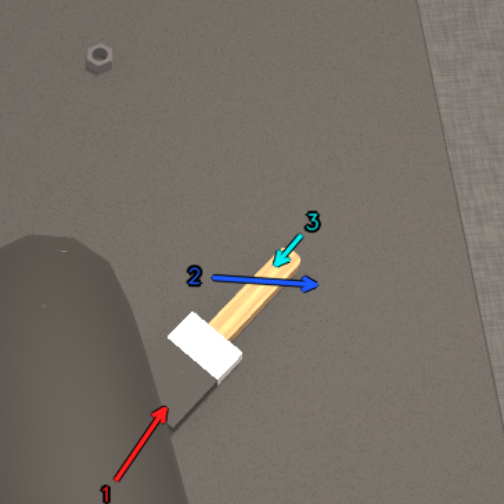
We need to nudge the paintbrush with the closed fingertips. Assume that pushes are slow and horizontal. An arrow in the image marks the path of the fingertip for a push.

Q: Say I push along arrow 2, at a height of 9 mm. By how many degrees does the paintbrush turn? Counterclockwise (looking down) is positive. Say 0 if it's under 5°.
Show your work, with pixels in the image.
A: The push goes from (213, 277) to (315, 284).
In the image, it goes mostly right.
The center of mass is at (210, 342).
The push's line passes above the center of mass.
Pushing right, above the center of mass, turns it clockwise.
Answer: -22
